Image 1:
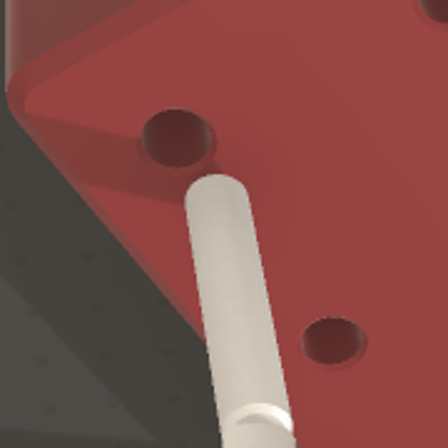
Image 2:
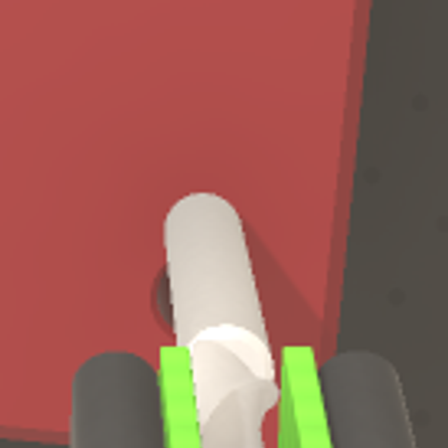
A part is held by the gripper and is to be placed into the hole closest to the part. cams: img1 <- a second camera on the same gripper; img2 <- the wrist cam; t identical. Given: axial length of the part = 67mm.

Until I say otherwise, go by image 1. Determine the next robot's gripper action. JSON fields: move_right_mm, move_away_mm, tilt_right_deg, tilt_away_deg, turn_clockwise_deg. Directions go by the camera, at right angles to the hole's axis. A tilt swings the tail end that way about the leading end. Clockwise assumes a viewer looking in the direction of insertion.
{"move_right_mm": -2.8, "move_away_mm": -4.5, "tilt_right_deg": -2, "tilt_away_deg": 2, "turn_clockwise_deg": 0}
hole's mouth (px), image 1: x=176, y=142
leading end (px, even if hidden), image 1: x=216, y=197
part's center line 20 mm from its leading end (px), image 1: x=242, y=347
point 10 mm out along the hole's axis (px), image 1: x=183, y=216
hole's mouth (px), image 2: x=197, y=298
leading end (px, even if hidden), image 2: x=202, y=229
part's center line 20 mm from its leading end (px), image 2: x=218, y=319
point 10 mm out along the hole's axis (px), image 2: x=211, y=344
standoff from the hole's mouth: 2 mm
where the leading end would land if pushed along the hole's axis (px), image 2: x=200, y=222
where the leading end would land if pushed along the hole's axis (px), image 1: x=214, y=185
